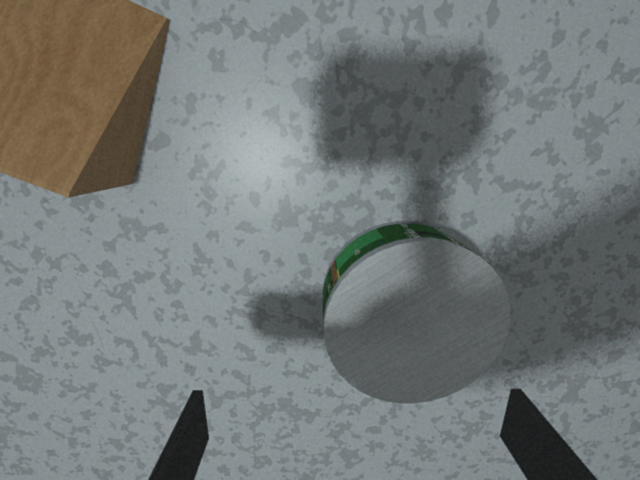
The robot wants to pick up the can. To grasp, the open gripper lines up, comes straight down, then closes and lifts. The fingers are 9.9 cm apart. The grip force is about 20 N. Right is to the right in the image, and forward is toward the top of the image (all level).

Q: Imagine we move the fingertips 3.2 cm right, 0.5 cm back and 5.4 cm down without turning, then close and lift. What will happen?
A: It's held firmly, and lifts cleanly.

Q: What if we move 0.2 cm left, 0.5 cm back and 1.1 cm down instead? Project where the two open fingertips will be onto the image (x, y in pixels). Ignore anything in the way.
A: (212, 399) and (478, 397)
